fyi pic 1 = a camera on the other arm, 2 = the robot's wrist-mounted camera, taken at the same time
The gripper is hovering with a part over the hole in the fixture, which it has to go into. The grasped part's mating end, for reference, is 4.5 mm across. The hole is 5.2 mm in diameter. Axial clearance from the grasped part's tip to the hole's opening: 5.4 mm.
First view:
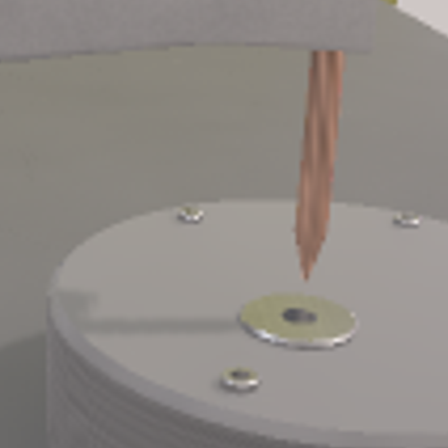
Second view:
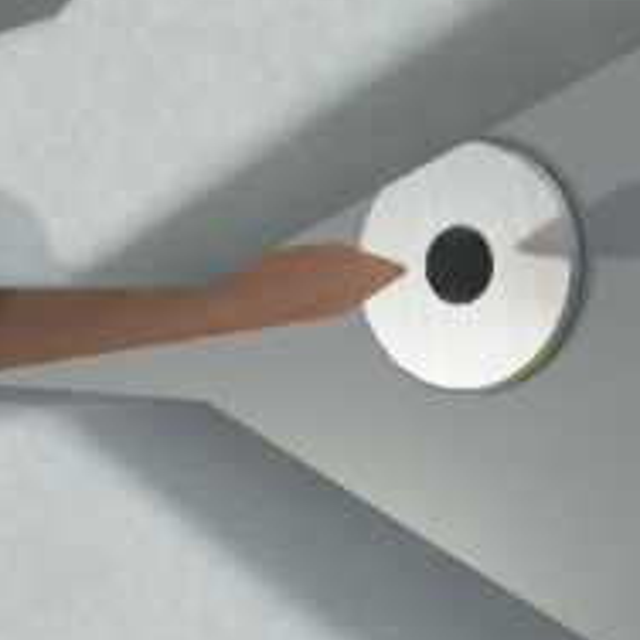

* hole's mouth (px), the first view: (299, 316)
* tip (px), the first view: (305, 279)
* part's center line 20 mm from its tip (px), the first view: (320, 134)
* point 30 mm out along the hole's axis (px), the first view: (321, 104)
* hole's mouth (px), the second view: (458, 265)
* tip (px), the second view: (403, 269)
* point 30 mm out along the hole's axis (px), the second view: (126, 250)
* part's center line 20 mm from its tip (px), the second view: (179, 300)
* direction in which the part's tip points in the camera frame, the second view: [0.78, -0.09, 0.62]
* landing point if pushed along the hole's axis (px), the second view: (454, 271)
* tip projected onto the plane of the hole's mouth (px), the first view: (301, 315)

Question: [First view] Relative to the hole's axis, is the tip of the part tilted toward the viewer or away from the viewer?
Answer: toward

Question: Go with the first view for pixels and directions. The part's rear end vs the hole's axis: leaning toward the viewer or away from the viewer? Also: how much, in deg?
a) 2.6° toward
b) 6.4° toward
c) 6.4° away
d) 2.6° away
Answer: c

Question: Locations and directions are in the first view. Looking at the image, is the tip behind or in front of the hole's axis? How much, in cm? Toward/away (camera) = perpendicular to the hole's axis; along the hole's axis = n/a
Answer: behind, 0.04 cm
